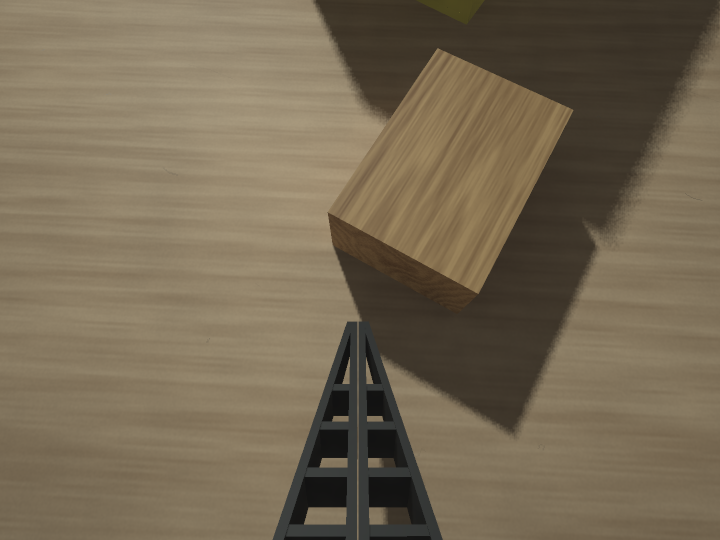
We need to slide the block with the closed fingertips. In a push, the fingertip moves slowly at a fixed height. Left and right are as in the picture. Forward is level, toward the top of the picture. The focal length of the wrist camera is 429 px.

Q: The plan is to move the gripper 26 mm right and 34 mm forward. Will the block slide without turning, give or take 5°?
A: No

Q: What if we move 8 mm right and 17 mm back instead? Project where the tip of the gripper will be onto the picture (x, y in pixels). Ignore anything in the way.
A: [395, 408]

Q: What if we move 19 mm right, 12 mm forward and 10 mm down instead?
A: [431, 293]

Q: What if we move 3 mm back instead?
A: [357, 346]

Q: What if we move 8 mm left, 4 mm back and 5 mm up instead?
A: [322, 347]
